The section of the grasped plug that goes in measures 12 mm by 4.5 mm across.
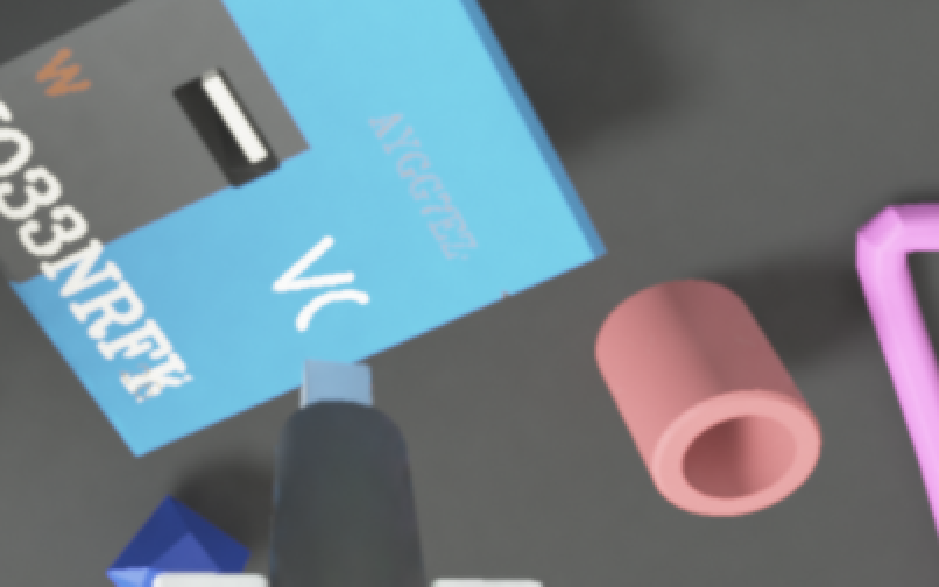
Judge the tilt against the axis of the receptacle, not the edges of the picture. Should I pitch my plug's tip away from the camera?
No.
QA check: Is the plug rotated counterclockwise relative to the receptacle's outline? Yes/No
No
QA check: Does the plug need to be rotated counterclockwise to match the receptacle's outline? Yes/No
Yes
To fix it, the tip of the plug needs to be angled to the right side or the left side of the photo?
It needs to be angled to the left side.
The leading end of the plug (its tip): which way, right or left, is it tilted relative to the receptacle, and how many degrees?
Right, 6°
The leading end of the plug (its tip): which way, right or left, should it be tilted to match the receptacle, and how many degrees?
Left, 6°
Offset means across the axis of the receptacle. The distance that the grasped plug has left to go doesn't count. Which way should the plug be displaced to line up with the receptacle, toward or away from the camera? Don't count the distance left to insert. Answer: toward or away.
toward
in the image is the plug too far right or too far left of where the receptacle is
too far right
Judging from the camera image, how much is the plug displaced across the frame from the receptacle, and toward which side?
1.8 mm toward the right
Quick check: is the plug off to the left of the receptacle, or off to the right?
It's off to the right.
